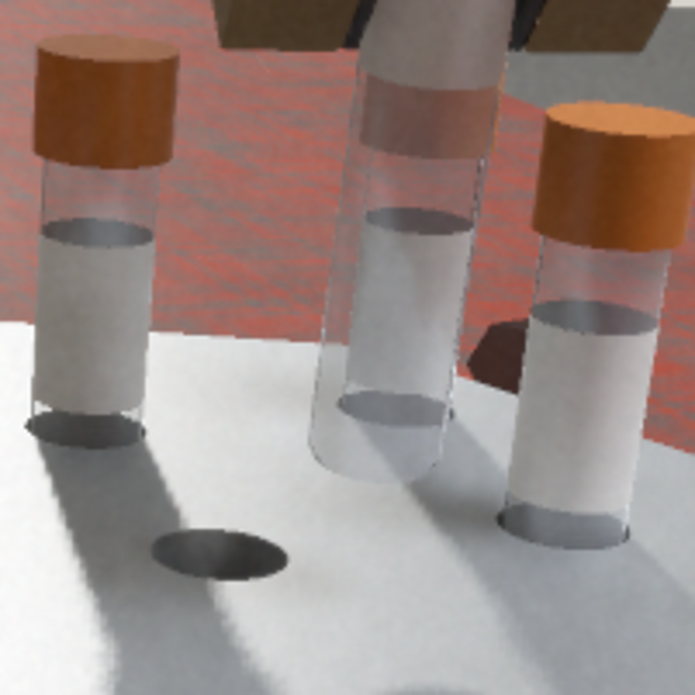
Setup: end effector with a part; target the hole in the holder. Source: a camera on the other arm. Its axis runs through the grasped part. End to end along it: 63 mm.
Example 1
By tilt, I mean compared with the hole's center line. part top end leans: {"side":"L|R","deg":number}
{"side":"R","deg":1.5}
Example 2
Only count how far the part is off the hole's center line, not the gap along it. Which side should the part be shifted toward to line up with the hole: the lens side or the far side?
the far side
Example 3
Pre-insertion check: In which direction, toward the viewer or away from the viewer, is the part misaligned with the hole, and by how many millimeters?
Toward the viewer, 3.8 mm
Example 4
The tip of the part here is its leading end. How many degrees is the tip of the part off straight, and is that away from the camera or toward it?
5.1°, away from the camera
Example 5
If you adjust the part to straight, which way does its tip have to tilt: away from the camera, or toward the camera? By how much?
Toward the camera, 5.1 degrees
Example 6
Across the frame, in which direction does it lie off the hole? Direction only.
right
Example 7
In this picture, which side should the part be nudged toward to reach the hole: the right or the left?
It should be nudged toward the left.
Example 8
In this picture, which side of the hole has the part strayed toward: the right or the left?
It has strayed toward the right.
